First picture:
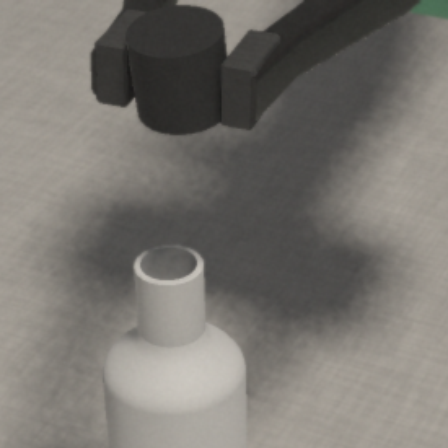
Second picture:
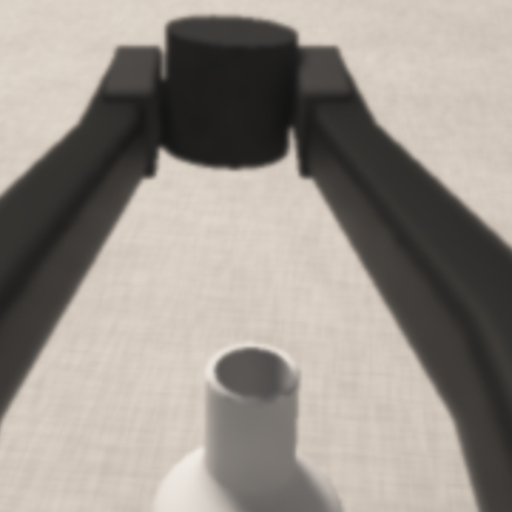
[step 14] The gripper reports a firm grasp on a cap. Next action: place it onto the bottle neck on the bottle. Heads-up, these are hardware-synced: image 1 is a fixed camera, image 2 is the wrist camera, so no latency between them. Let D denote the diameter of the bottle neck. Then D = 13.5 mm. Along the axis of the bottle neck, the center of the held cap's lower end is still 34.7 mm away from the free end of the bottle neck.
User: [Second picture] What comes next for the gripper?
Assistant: Swing the cap's top 2° left and 5° toward the camera, pivoting on its bottom. Shift the cap 4.8 mm right. Then slide it straight on.
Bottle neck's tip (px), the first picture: (168, 263)
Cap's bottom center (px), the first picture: (185, 108)
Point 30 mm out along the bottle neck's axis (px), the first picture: (161, 127)
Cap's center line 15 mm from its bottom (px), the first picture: (175, 34)
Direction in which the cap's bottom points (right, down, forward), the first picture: [0.10, 0.72, 0.69]
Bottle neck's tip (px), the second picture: (252, 371)
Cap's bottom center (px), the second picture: (224, 146)
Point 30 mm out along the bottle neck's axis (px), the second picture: (259, 180)
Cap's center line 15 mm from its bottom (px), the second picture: (231, 35)
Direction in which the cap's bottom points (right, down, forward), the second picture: [-0.07, 0.97, 0.22]
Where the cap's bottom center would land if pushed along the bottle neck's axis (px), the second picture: (219, 370)
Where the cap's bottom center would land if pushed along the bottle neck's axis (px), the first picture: (191, 268)

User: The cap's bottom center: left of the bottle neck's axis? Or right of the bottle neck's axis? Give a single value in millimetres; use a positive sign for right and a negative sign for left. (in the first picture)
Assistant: 4.4

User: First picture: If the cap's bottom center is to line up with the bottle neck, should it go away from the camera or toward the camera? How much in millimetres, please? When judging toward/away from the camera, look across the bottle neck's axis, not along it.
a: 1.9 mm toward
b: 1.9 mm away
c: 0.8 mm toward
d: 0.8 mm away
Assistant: b
